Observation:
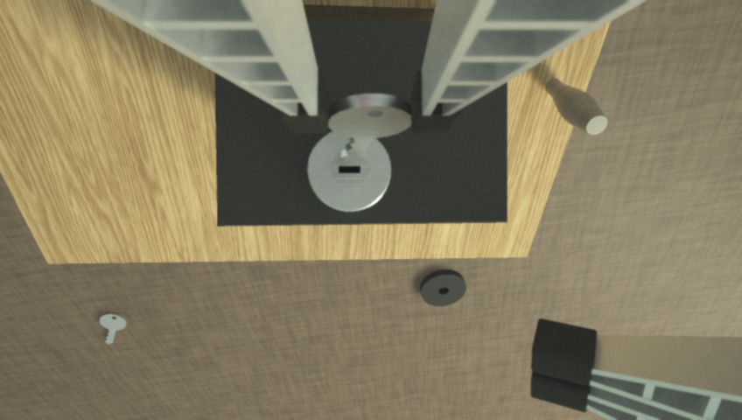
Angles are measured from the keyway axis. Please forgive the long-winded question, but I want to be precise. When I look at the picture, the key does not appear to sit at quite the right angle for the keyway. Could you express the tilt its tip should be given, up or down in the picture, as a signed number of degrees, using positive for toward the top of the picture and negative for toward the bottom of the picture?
+12°
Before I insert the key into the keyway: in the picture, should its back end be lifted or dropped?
Dropped
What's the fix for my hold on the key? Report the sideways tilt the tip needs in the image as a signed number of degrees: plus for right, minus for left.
7°
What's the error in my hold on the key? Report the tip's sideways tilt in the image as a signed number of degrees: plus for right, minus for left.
-7°
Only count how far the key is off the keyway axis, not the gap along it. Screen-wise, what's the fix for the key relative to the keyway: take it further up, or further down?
Take it further down on the screen.
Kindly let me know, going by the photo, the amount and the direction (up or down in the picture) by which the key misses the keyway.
Up, 4.2 mm
